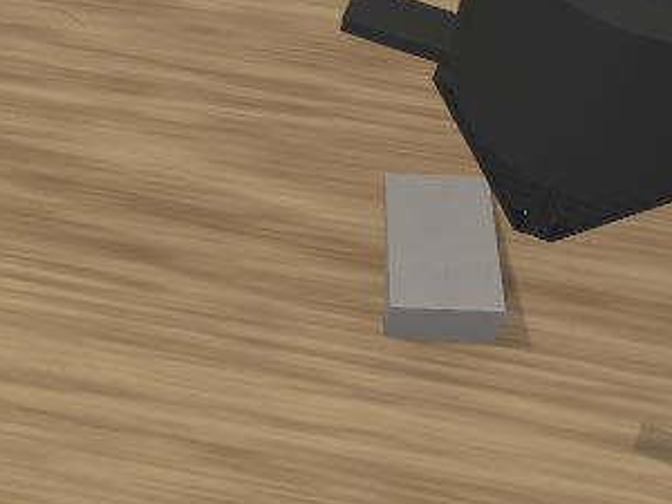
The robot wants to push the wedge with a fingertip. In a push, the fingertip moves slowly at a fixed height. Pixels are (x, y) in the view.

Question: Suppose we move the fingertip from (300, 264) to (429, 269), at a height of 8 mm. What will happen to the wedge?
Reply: It slides along with almost no turn.

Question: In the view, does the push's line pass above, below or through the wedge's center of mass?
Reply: Through it
